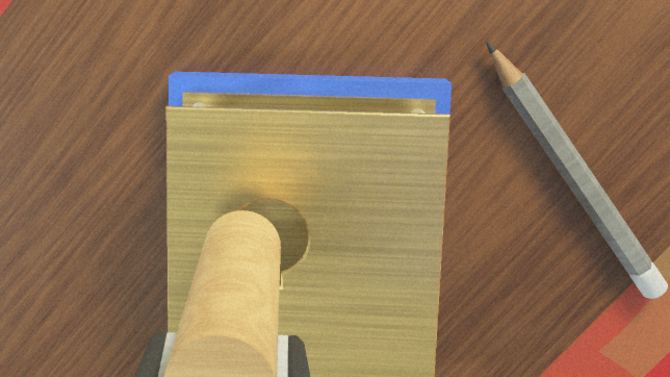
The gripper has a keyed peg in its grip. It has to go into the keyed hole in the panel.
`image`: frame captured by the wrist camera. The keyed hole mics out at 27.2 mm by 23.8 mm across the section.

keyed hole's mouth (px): (268, 238)
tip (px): (242, 246)
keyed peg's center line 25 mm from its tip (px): (235, 288)
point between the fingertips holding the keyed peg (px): (227, 339)
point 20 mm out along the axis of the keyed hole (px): (262, 266)
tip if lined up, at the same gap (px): (265, 251)
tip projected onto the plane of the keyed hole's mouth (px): (246, 233)
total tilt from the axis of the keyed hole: 3°
